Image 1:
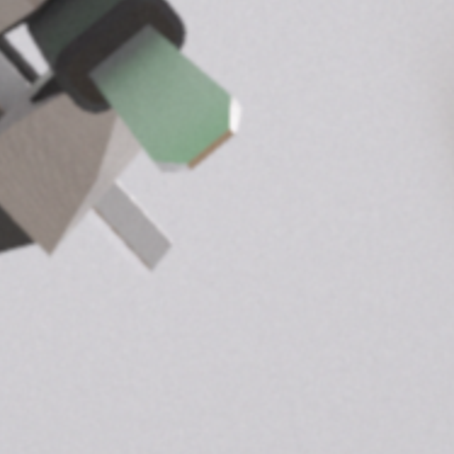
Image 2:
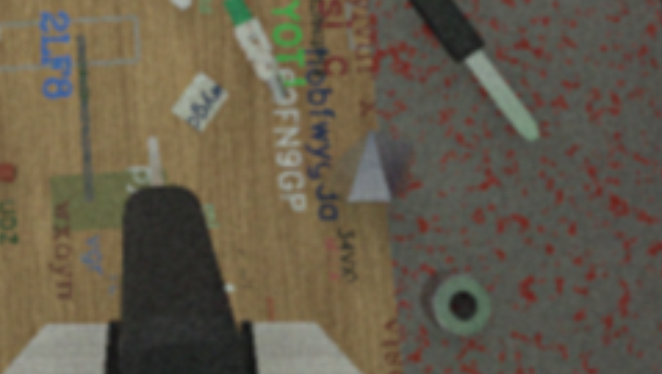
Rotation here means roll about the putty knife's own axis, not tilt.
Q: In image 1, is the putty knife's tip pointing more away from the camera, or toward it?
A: toward
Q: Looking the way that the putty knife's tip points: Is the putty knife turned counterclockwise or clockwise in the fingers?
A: counterclockwise
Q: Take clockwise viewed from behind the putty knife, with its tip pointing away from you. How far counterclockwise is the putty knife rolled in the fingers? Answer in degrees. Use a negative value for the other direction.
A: +2
